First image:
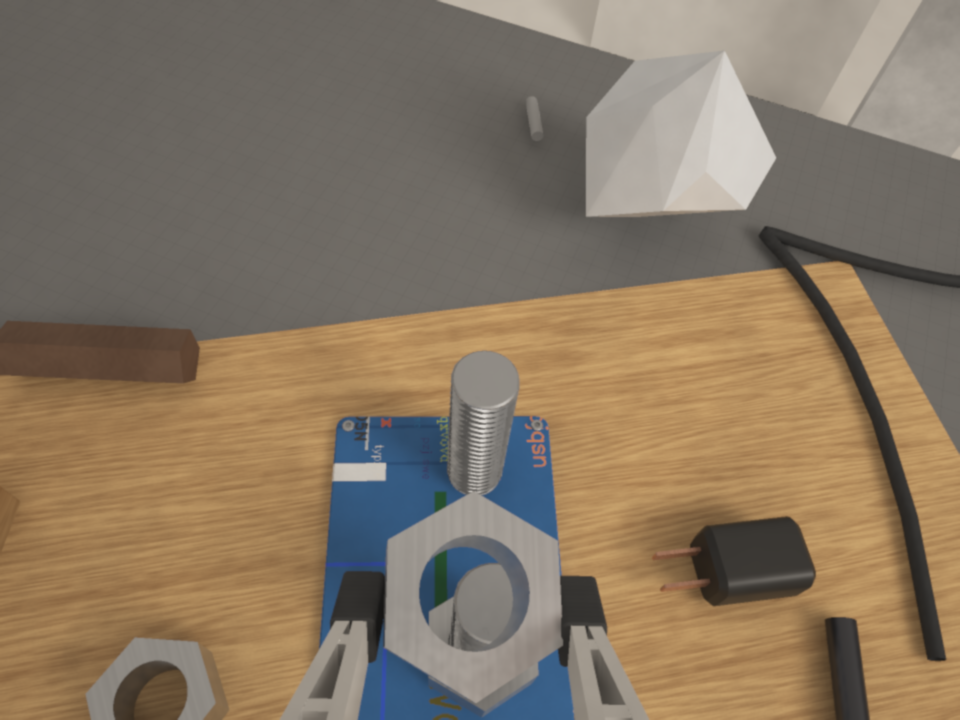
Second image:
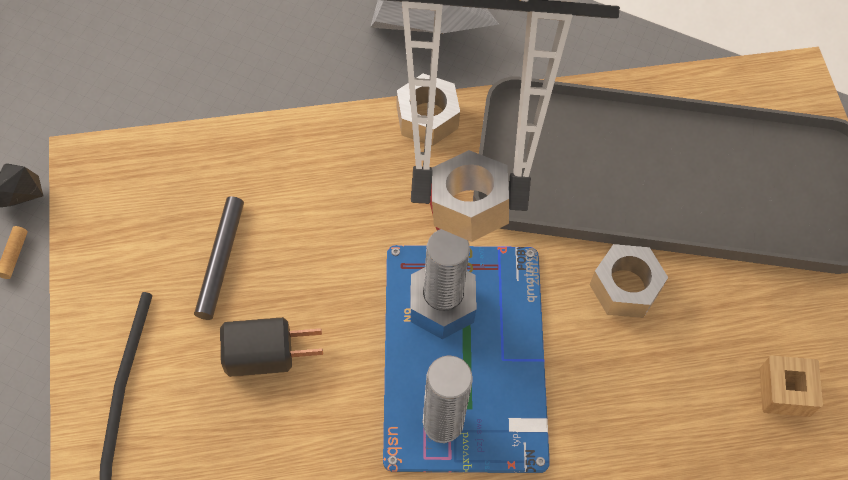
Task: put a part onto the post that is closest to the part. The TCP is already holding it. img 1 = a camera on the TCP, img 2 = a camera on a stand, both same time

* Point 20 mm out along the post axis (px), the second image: (450, 229)
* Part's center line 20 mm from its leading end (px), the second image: (470, 183)
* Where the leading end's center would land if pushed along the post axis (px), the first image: (459, 625)
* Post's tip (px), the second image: (448, 246)

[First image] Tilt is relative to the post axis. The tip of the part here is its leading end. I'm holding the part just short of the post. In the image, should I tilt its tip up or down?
Down
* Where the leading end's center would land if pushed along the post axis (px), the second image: (467, 236)

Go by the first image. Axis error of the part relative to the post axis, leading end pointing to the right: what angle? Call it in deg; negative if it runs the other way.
-5
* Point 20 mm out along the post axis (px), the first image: (500, 583)
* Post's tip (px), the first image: (494, 602)
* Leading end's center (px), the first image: (463, 597)

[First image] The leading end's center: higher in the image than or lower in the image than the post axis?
Lower
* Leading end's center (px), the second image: (470, 208)
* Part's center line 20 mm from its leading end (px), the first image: (474, 592)

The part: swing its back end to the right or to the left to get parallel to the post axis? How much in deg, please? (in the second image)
Right, 6°
